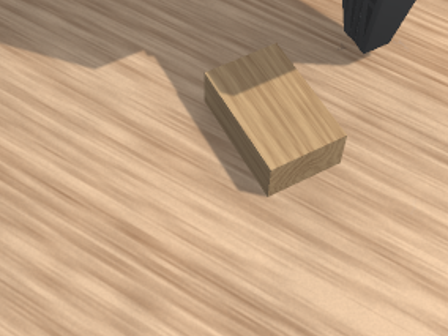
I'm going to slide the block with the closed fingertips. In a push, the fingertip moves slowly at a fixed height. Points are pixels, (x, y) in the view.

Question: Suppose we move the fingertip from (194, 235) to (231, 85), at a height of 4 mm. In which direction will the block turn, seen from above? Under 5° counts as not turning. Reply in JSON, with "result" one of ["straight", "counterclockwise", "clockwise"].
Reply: {"result": "clockwise"}
